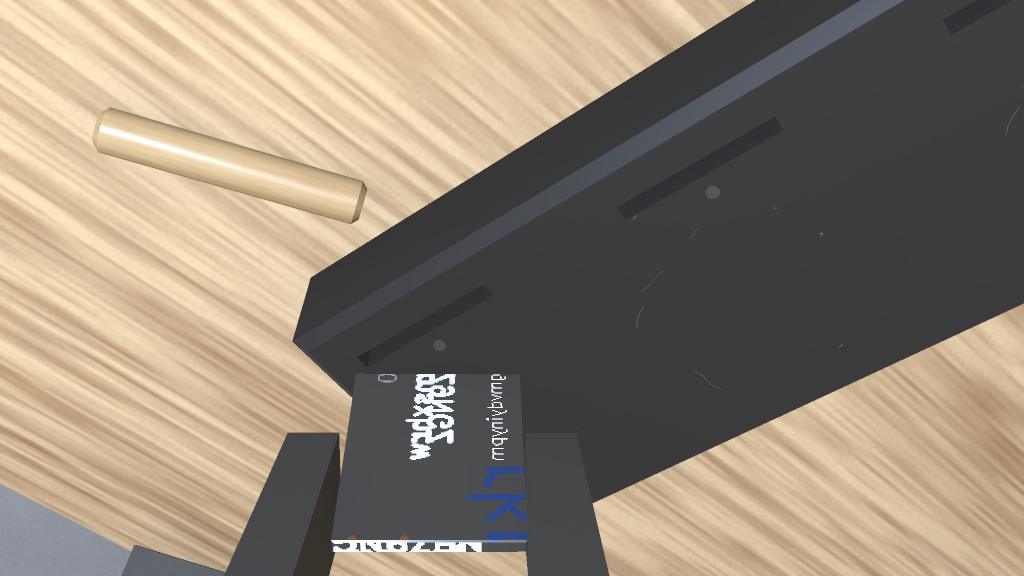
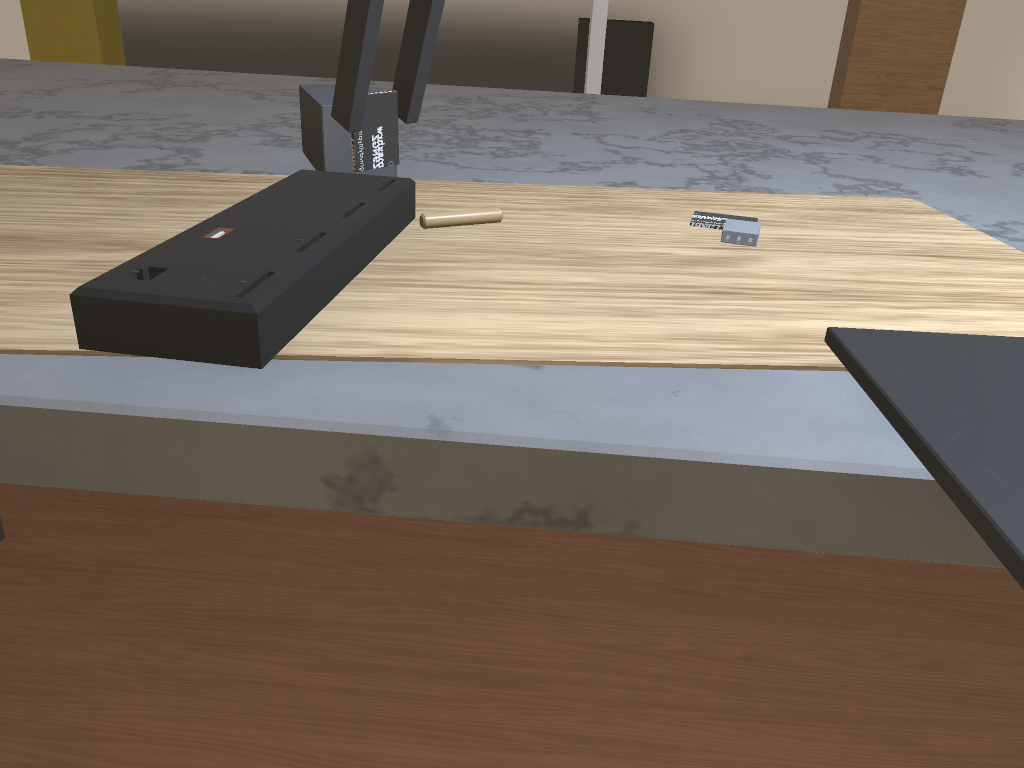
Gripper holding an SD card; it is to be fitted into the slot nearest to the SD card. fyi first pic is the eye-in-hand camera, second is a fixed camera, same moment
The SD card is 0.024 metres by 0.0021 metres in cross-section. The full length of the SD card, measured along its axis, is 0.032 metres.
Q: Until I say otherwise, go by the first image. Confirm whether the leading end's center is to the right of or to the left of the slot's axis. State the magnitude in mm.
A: 3.1 mm right
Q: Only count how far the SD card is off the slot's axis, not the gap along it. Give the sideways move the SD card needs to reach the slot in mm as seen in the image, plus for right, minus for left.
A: -3.1 mm
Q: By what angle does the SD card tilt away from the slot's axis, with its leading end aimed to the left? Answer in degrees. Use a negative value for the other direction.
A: 2
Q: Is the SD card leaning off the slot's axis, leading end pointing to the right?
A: no
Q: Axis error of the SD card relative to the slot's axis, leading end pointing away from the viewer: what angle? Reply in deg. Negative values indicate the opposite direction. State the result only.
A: 1
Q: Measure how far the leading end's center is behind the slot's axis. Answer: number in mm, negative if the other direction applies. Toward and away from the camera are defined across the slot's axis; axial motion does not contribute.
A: 3.5
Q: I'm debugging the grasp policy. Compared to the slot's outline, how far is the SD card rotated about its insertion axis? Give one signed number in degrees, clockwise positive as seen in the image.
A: 37°
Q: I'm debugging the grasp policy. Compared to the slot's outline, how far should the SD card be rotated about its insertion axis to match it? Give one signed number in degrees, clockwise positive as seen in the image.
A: -37°
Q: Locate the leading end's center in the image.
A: [438, 378]
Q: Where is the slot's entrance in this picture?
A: [423, 327]
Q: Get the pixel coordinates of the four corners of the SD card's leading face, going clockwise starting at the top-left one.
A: [356, 372], [519, 373], [519, 384], [357, 383]
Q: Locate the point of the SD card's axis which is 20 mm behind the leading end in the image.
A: [433, 476]
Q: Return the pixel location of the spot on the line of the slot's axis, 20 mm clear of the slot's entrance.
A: [411, 418]
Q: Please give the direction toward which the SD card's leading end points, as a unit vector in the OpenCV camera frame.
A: [-0.02, -0.58, 0.82]
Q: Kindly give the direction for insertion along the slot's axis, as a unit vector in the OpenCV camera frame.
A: [0.02, -0.59, 0.81]
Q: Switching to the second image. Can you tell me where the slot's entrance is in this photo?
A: [386, 185]
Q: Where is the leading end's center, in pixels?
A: [376, 167]
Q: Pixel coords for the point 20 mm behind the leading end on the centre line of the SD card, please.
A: [374, 121]
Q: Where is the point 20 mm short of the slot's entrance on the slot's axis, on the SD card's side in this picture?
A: [386, 139]
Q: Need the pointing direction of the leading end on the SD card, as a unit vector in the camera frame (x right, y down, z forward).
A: [-0.03, 0.88, 0.47]
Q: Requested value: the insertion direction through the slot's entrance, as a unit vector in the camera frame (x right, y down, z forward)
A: [-0.05, 0.90, 0.43]
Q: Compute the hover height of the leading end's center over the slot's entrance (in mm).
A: 7.3
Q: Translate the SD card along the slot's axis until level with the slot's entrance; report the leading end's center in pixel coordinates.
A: [376, 184]
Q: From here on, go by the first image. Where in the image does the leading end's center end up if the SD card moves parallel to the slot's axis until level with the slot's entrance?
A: [441, 347]
